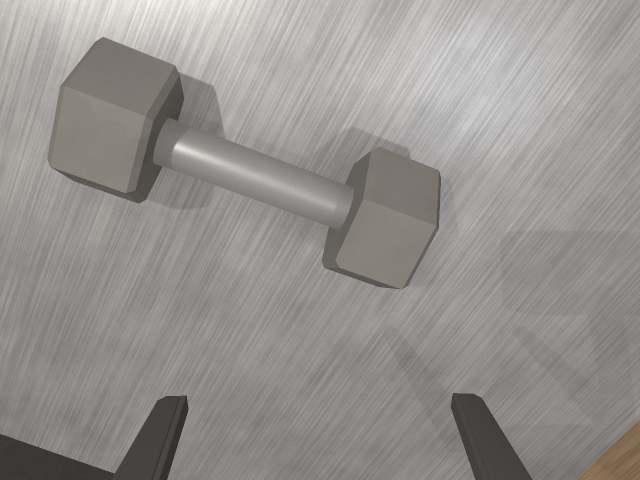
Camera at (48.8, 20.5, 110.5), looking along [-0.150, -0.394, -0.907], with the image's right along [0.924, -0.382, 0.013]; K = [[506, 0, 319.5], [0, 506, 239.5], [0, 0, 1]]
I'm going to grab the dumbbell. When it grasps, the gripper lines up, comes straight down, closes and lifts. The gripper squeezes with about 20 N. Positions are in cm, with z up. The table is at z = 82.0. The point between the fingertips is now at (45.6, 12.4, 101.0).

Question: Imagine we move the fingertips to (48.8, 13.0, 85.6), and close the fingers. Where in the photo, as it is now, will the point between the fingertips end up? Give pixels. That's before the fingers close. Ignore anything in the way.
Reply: (371, 155)

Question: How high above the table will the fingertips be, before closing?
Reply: 3.6 cm

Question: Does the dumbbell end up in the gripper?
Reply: No
